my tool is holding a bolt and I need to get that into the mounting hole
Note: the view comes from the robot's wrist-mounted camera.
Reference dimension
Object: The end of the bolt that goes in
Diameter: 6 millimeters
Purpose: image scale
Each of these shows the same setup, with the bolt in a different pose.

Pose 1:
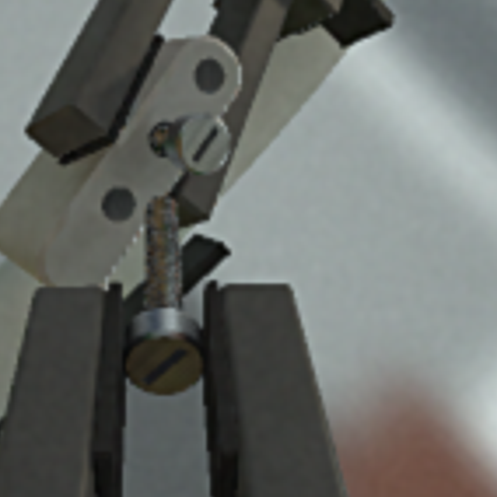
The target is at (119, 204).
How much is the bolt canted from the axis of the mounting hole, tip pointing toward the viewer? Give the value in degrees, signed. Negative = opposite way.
-17.0
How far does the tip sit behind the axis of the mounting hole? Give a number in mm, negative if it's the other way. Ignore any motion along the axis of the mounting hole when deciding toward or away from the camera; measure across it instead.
+1.0
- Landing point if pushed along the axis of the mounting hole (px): (126, 197)
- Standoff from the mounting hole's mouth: 16.6 mm

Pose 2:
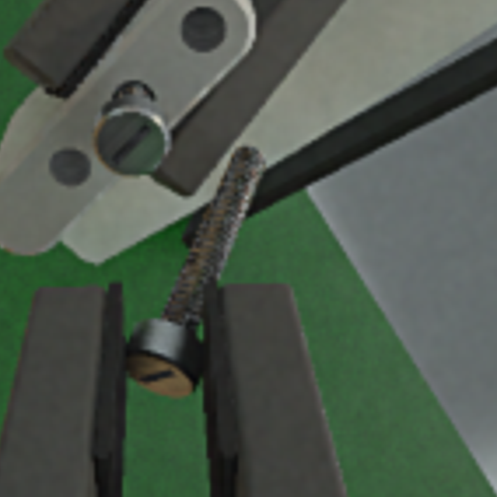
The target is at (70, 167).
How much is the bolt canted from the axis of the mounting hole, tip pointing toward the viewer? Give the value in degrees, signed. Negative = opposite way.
+22.1
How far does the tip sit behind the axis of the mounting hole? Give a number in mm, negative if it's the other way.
-2.4
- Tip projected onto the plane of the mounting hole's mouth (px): (249, 153)
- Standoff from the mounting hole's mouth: 1.5 mm

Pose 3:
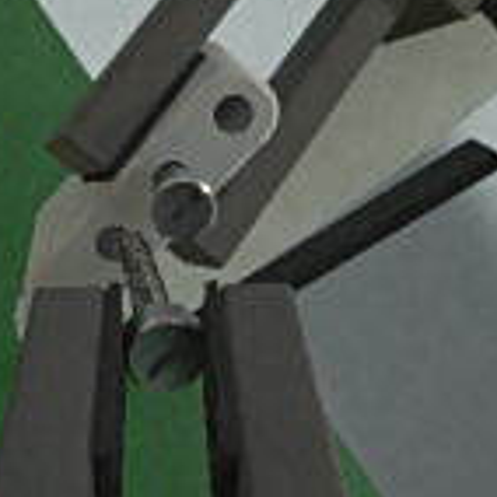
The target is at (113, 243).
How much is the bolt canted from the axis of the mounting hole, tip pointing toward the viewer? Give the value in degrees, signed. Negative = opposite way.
-1.3
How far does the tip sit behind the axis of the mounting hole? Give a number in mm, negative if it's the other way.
-0.2
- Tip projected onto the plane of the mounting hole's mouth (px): (132, 241)
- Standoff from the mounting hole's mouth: 2.0 mm

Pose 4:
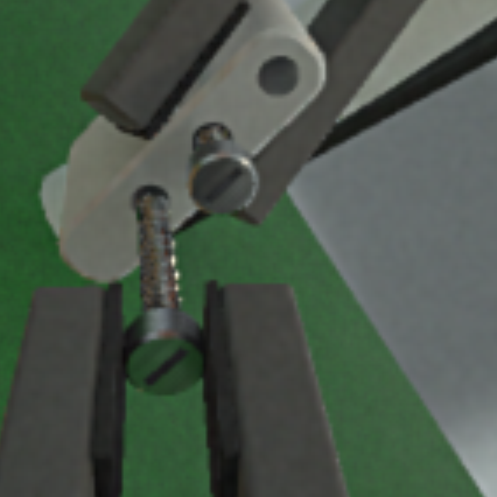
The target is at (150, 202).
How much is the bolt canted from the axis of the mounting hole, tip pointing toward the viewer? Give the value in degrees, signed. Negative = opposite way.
0.0
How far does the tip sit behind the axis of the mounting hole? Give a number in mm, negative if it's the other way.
-0.5
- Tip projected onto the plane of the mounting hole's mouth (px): (152, 199)
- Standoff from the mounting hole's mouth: 2.8 mm

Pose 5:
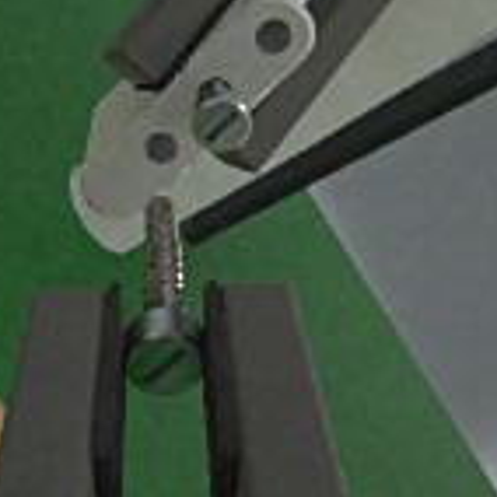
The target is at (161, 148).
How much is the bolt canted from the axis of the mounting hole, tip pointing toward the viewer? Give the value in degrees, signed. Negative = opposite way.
0.0
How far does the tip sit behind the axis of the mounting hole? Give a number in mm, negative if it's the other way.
0.0
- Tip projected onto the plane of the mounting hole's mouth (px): (161, 148)
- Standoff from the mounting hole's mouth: 26.6 mm

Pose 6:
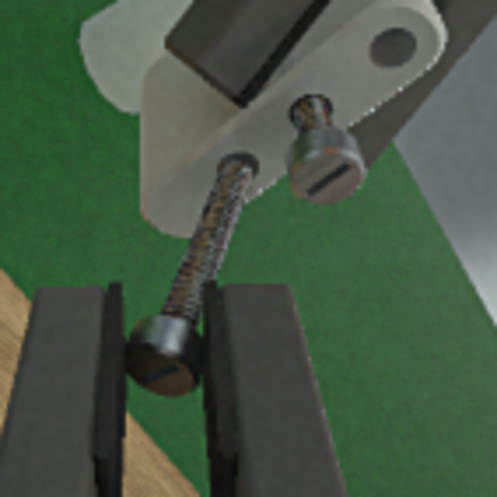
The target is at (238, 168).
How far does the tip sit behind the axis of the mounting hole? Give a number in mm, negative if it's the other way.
-0.1
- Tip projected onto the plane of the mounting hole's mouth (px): (236, 167)
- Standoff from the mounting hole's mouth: 1.5 mm
